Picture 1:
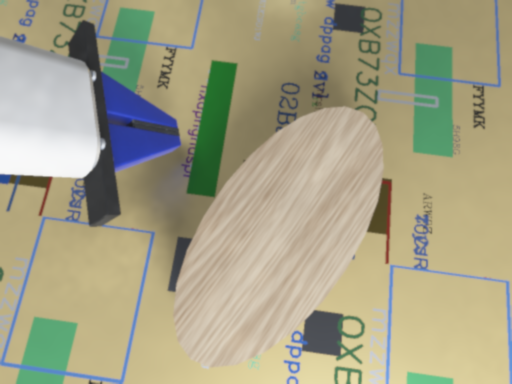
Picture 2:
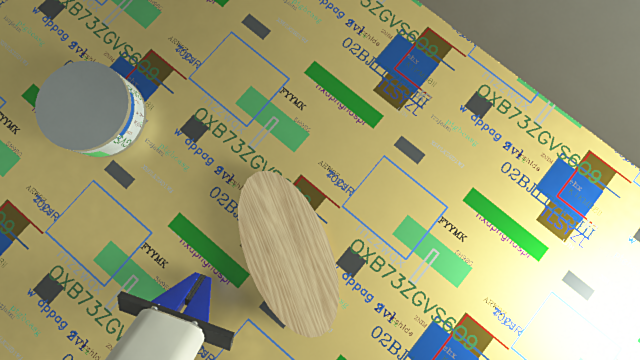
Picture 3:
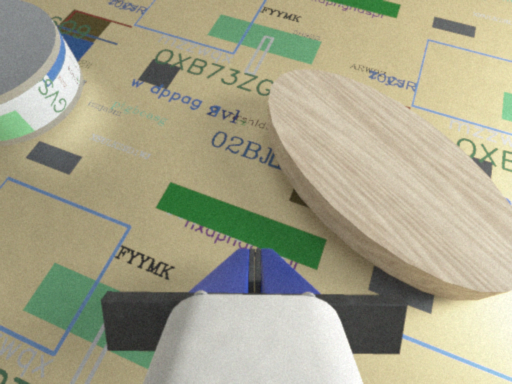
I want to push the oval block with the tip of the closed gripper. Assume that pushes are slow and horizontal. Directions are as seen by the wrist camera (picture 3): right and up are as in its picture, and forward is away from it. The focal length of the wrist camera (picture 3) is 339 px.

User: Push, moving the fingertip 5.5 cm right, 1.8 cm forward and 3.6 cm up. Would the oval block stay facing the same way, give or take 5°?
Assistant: Yes.

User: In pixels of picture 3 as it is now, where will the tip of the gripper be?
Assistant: [360, 181]

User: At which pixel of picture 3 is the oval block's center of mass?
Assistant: [377, 173]
